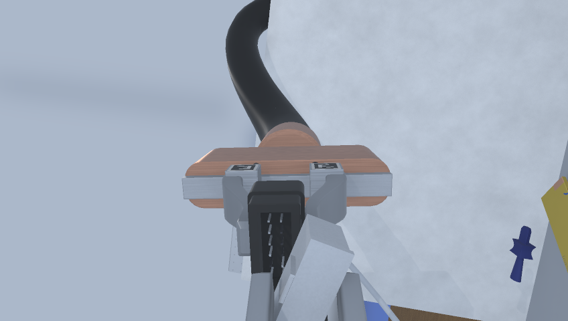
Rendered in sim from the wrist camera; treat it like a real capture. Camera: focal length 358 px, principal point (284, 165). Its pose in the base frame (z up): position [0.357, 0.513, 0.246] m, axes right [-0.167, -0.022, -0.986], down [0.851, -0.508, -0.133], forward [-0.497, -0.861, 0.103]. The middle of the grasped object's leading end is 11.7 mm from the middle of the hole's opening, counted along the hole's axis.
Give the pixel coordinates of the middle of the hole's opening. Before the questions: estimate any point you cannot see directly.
(275, 251)
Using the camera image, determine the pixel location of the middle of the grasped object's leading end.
(306, 260)
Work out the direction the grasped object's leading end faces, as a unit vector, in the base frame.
[-0.66, -0.75, 0.11]
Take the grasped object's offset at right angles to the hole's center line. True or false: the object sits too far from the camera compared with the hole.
False
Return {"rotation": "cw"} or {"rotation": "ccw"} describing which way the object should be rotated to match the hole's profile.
{"rotation": "ccw"}
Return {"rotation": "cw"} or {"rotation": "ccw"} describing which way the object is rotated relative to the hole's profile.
{"rotation": "cw"}
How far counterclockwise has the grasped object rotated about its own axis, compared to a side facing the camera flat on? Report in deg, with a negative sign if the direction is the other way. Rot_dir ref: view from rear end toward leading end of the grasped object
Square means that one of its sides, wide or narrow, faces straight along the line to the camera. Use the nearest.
-27
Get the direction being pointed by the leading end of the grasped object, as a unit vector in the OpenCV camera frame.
[0.02, -0.19, 0.98]
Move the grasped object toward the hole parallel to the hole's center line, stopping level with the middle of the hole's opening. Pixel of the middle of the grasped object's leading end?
(306, 243)
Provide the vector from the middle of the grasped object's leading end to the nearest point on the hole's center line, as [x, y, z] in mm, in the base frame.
[3.7, -2.3, 10.0]
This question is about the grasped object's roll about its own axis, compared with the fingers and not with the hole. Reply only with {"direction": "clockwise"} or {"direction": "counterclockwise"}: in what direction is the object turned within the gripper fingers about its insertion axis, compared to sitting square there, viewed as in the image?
{"direction": "clockwise"}
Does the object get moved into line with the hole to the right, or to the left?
left
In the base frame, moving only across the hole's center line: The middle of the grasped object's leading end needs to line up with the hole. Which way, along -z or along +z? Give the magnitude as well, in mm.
+z, 10 mm
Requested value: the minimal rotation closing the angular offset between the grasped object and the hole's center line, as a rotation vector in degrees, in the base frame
[1, -1, -2]
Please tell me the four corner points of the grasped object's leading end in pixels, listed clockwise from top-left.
(307, 213), (340, 226), (306, 304), (273, 292)
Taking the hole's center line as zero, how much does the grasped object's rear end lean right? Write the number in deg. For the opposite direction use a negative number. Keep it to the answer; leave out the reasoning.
1
